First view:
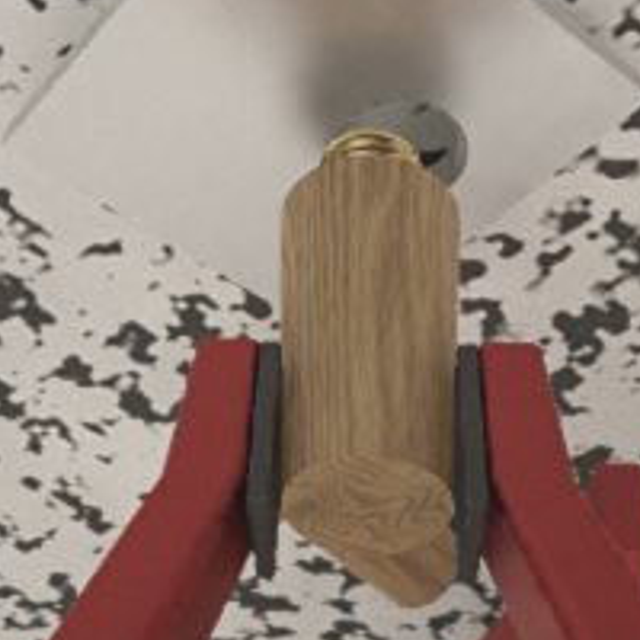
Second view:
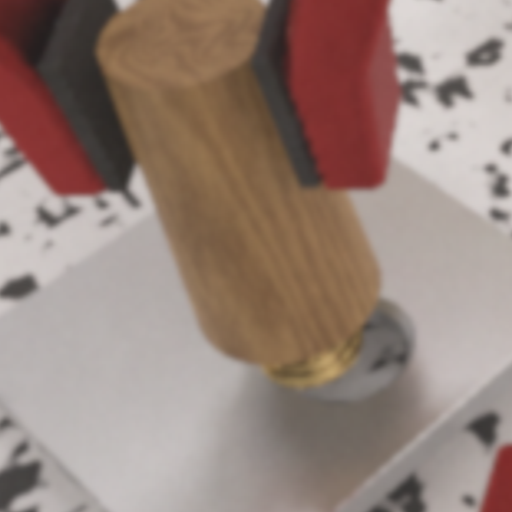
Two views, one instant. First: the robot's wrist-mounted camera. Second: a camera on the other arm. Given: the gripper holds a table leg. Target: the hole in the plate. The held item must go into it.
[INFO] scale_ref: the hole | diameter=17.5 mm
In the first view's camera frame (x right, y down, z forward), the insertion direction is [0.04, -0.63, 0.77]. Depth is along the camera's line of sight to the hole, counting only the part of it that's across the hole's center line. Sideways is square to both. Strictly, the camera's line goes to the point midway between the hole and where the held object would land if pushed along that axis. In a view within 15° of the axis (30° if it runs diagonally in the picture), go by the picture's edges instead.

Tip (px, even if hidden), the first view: [370, 166]
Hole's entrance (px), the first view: [401, 153]
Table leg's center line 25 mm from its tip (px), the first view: [369, 283]
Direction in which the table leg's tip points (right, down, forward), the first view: [0.04, -0.63, 0.77]
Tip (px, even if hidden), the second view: [312, 347]
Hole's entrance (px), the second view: [348, 347]
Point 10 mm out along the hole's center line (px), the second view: [332, 305]
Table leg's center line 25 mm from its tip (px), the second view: [267, 236]
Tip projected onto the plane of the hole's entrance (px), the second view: [315, 354]
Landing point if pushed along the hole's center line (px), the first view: [370, 159]

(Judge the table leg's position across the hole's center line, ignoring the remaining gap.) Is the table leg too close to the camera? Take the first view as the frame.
No.

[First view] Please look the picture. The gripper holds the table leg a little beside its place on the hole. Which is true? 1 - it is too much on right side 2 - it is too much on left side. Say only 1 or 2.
2

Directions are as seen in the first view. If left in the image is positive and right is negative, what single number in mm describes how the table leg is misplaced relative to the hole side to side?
+4.8 mm

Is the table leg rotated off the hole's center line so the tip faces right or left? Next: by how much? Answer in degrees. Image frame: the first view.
0.0°

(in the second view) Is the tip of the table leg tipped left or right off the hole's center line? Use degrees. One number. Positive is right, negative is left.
0.0
